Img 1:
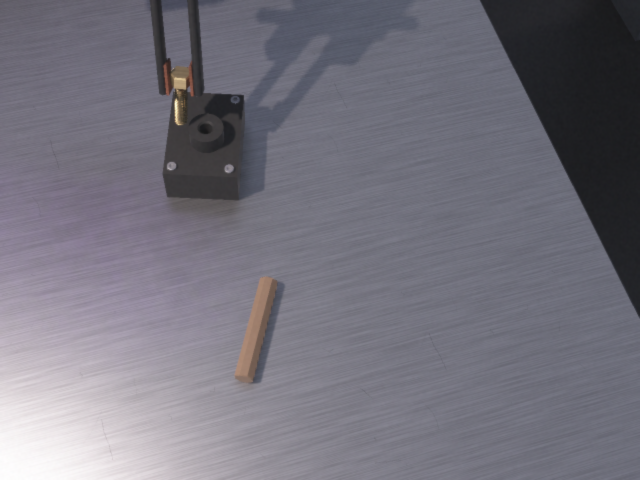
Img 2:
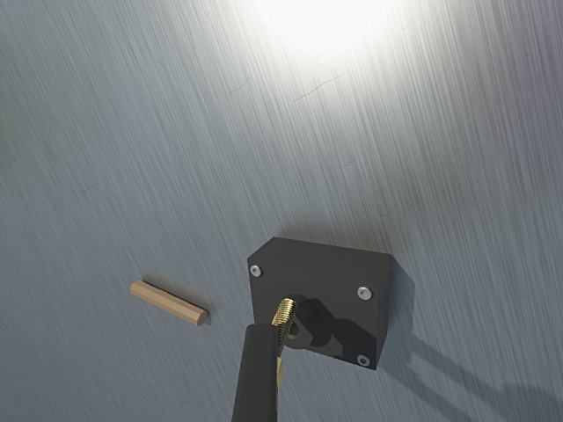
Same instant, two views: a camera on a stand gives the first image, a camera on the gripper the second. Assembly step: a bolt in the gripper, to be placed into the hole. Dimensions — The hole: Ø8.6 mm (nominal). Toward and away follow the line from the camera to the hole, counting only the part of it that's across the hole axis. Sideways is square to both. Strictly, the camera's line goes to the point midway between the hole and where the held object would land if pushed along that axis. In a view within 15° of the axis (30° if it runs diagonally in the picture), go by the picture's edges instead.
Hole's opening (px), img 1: [205, 127]
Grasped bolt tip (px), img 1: [181, 121]
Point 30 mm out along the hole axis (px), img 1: [202, 98]
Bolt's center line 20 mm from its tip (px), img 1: [181, 97]
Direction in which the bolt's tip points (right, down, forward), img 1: [-0.12, 0.63, 0.76]
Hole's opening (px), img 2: [290, 329]
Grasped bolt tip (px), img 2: [289, 305]
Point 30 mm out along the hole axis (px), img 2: [257, 376]
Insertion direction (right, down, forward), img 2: [0.45, -0.33, 0.83]
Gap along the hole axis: 2.9 mm
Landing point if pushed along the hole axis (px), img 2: [291, 301]
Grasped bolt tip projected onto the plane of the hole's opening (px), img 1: [181, 123]
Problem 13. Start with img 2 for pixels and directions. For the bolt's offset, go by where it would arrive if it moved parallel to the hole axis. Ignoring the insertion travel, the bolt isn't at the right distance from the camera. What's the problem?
It's too close to the camera.
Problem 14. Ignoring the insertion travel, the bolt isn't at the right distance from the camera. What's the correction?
Move it farther from the camera.
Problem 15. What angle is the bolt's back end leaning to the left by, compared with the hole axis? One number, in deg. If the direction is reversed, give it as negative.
-11
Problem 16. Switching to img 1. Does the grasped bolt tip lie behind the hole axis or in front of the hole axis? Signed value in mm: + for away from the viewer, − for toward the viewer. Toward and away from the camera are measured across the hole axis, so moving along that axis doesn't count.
5.0
